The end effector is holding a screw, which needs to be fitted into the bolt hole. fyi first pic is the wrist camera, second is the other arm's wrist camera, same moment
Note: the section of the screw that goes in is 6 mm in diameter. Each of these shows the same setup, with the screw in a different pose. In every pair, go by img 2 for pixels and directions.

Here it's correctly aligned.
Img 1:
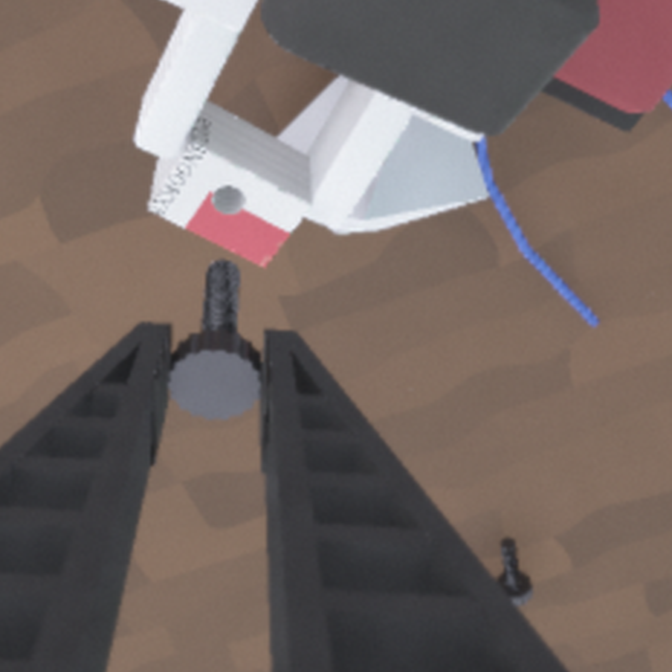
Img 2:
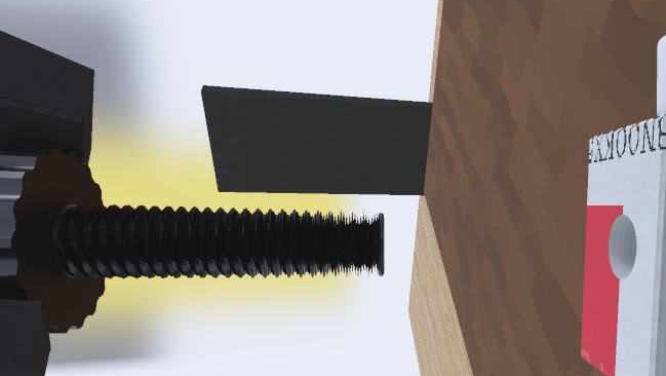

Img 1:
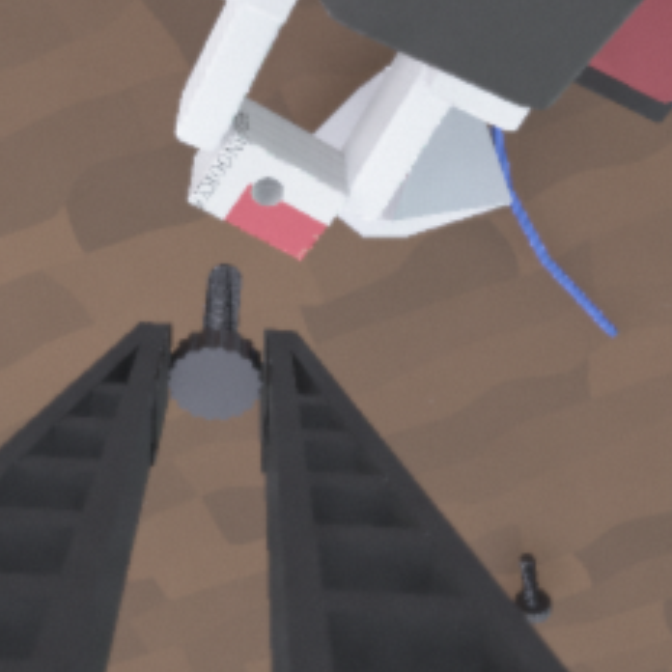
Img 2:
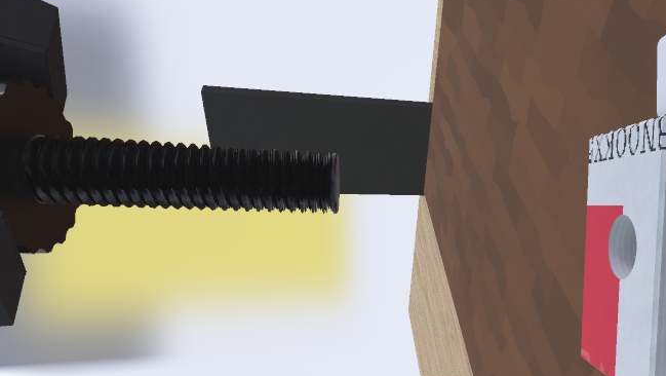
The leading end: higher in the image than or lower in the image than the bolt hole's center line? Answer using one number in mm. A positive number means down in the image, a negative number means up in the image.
-5.5
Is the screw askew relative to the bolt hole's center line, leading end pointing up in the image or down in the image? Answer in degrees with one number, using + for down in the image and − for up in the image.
1

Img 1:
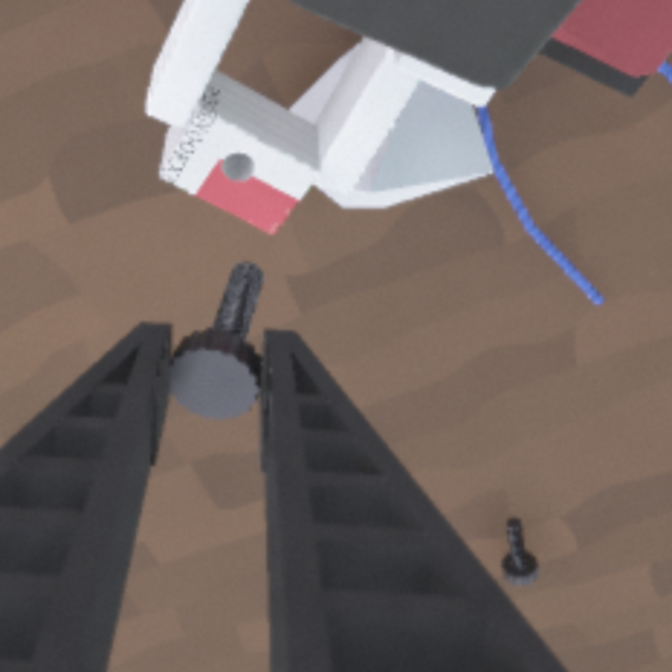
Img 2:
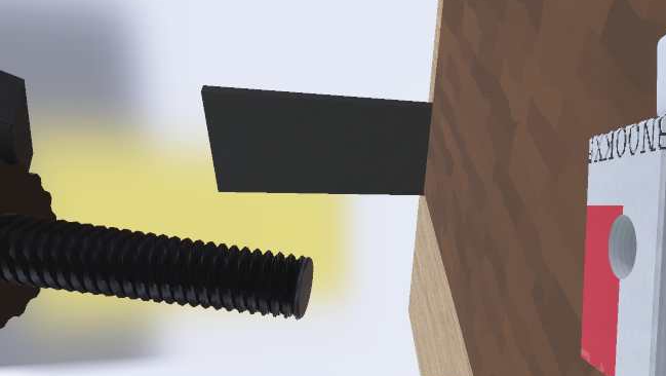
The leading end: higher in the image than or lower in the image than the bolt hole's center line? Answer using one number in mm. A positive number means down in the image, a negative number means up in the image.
4.0
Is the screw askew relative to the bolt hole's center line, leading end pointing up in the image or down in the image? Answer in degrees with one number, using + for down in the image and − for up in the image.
9

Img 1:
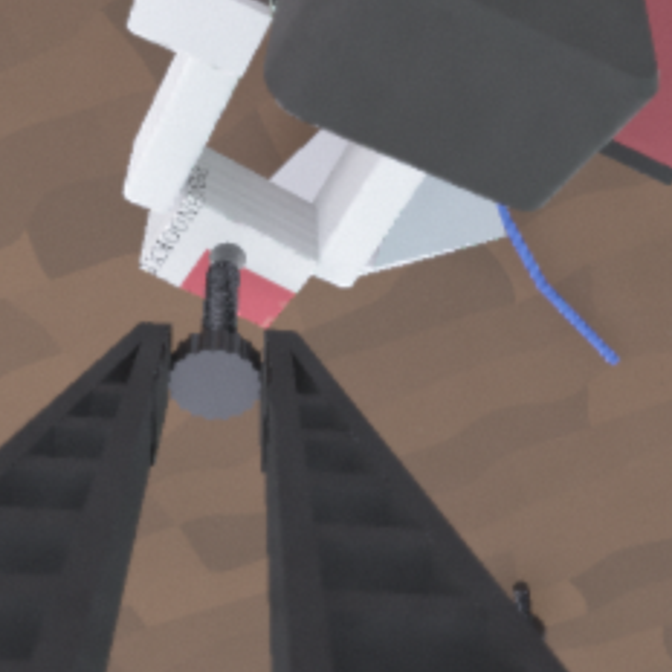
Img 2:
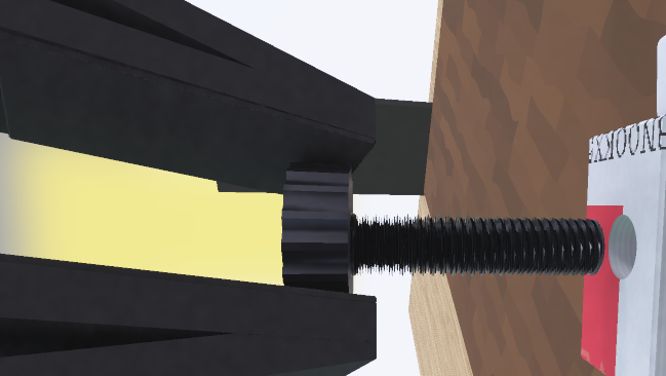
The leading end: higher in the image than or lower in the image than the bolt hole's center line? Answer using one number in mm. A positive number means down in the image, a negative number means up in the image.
0.0
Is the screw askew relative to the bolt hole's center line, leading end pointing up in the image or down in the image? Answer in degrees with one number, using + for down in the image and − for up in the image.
0

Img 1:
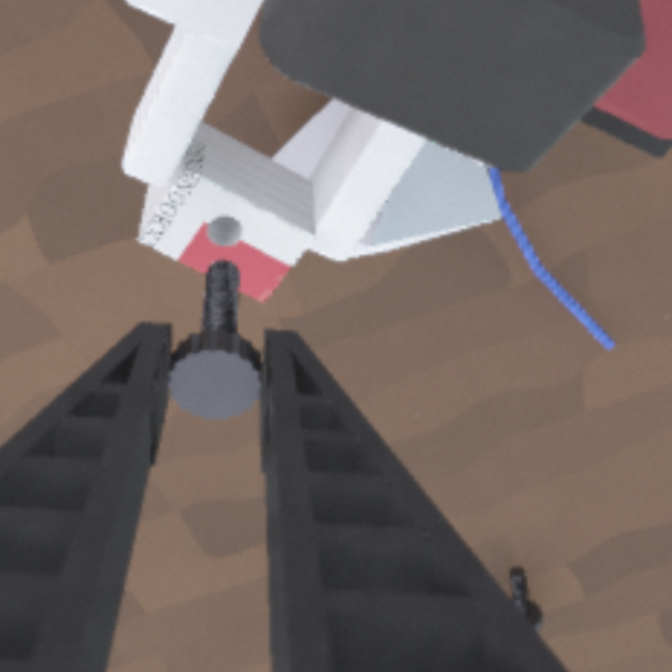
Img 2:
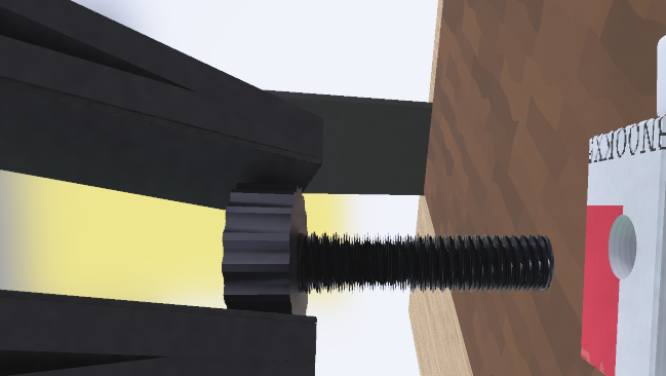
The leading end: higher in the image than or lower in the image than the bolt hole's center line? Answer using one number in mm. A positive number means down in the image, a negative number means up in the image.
1.7
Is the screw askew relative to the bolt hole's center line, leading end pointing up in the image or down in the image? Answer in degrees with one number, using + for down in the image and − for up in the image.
0

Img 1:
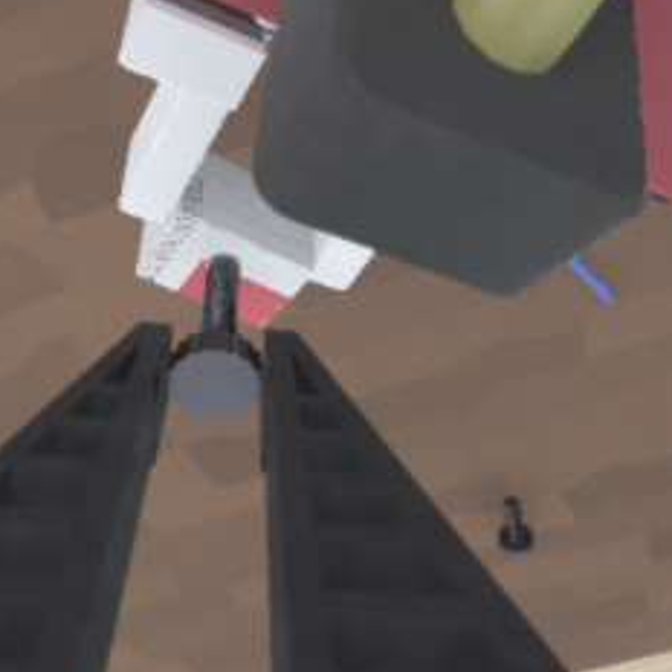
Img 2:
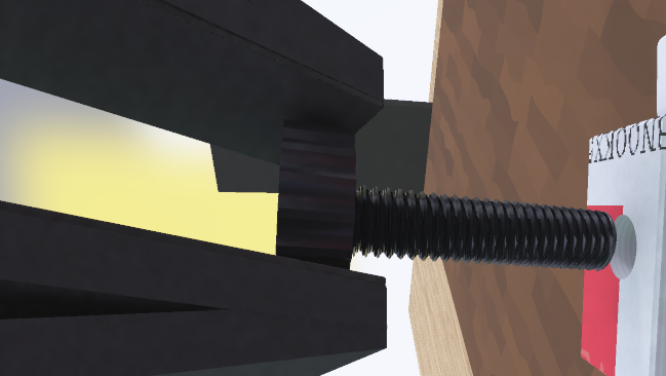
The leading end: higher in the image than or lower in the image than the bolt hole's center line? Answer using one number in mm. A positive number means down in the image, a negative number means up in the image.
-0.6
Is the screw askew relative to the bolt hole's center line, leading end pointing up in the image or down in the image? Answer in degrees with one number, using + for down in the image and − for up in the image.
3
